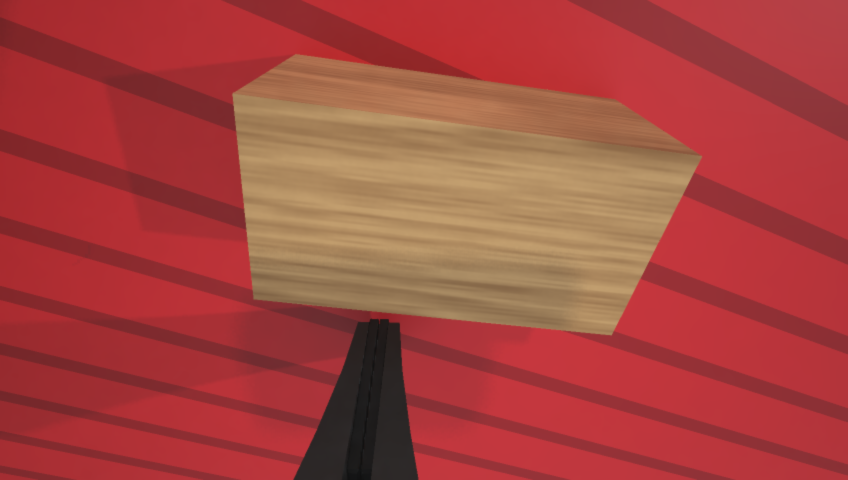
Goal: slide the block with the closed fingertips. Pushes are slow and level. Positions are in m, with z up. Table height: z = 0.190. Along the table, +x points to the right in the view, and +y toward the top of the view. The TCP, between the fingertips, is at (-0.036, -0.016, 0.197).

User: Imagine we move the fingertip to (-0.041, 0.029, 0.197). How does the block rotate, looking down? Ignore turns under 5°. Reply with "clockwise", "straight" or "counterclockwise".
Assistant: clockwise

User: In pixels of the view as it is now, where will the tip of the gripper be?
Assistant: (344, 185)

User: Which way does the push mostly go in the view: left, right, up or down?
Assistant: up

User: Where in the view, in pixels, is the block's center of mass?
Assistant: (449, 190)
